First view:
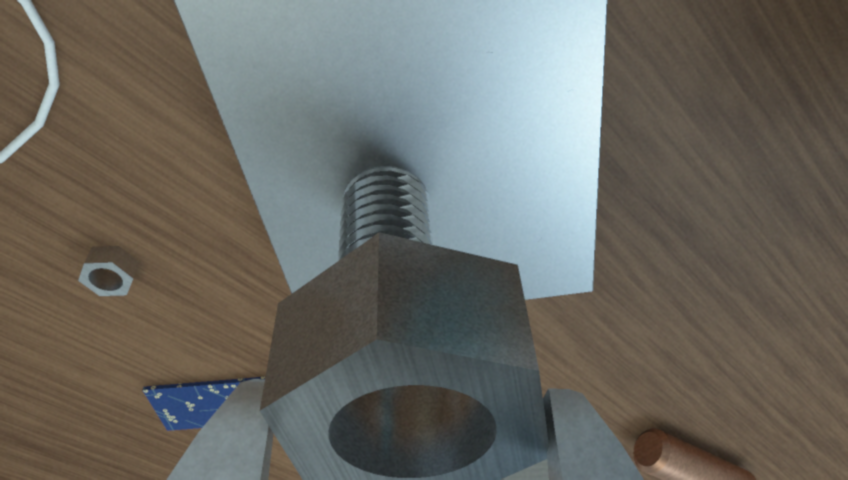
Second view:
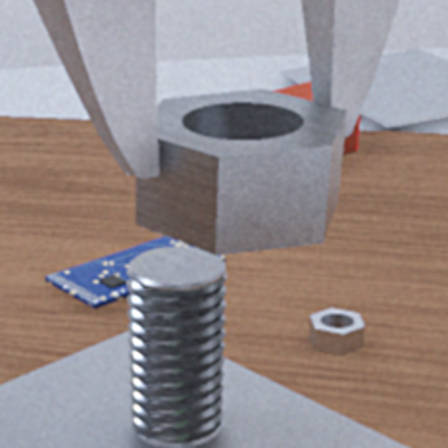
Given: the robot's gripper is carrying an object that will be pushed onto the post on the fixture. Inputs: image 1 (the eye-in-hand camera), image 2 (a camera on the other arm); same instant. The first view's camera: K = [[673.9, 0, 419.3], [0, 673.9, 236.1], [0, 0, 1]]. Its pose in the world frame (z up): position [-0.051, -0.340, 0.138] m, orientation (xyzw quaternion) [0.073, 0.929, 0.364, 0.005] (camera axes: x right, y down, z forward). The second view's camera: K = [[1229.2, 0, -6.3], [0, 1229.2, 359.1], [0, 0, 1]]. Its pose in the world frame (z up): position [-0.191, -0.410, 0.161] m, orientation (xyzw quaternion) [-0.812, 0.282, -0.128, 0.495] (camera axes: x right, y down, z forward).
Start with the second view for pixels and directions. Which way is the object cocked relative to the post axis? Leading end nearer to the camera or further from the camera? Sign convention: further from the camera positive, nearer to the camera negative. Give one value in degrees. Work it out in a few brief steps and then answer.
If it were straight, the object would be seen about 68° from end-on
It's seen about 68° from end-on
Its tail end leans 68 - 68 = 0°
Answer: 0

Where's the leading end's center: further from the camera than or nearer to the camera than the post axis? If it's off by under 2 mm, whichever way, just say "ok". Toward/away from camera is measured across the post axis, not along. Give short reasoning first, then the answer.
The second view: leading end at [237, 214], post at [176, 264]
The first view: leading end at [410, 327], post at [387, 329]
Let g be the gap along the axis, d the offset away from the second view's camera, and s the offset to the right in the second view
s ≈ 11.1 mm
In the second view it looks 8.8 mm out along the axis: 0.91 g + 0.41 d - 0.01 s = 8.8
In the first view it looks 3.2 mm across the axis (right is positive): -0.58 d - 0.82 s = 3.2
Solving: g = 19.3 mm, d = -21.2 mm
Answer: nearer
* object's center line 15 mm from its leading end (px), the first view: [412, 421]
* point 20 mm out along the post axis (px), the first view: [388, 424]
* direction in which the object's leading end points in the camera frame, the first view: [-0.03, -0.66, 0.75]
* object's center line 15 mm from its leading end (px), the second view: [241, 131]
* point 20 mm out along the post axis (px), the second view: [176, 169]
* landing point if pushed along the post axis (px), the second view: [235, 313]
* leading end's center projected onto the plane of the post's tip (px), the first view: [406, 234]

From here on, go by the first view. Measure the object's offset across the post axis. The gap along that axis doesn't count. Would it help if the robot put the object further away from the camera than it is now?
Yes
